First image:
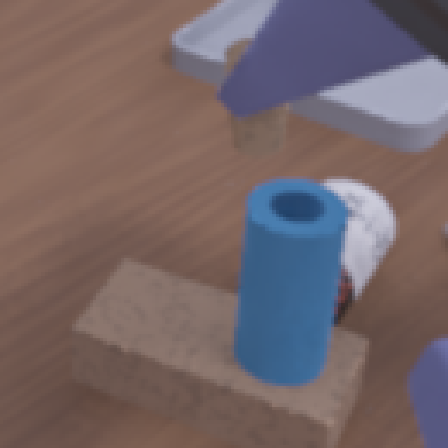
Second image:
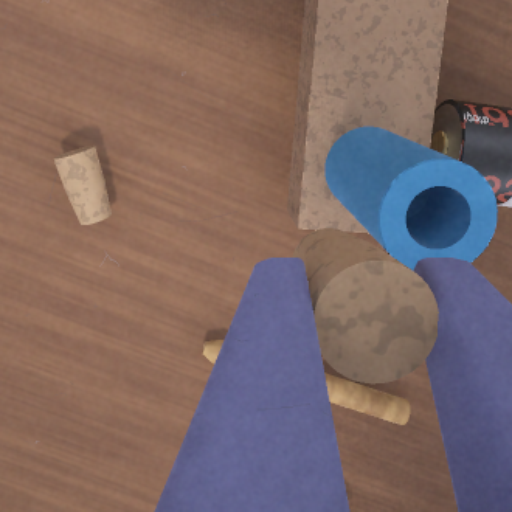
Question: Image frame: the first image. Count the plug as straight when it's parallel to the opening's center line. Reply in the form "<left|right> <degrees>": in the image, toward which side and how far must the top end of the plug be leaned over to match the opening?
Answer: right 4

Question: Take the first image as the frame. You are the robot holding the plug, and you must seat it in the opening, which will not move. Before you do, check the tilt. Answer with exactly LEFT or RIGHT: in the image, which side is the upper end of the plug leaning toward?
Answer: LEFT

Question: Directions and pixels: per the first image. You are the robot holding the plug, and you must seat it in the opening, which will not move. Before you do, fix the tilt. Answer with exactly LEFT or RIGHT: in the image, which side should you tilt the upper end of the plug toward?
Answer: RIGHT

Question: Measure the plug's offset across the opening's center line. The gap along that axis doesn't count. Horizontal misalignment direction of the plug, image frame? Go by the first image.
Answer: left

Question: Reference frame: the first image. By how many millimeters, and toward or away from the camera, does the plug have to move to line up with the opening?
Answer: 33.0 mm away from the camera.
